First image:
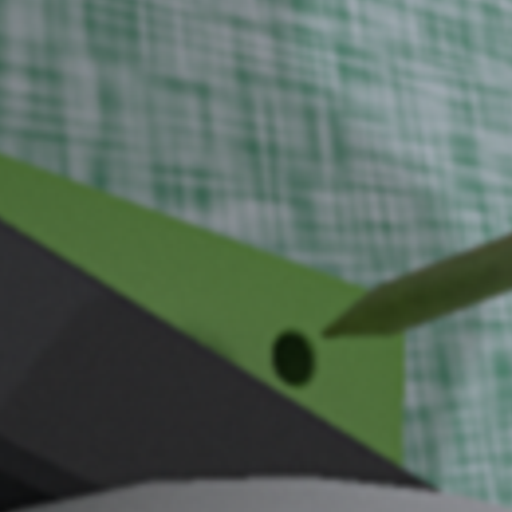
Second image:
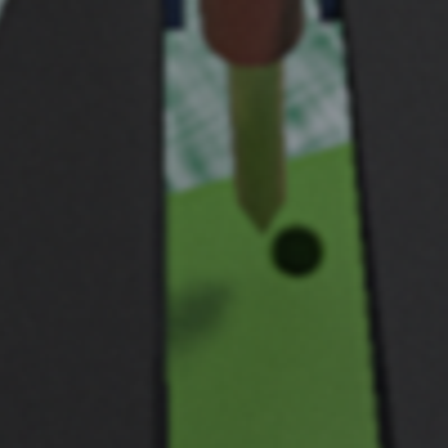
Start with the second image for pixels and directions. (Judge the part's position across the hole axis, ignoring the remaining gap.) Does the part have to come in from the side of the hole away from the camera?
No
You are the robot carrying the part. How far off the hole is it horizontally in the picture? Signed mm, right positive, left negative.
-3.4 mm
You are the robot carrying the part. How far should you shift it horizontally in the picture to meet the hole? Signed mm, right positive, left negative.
+3.4 mm
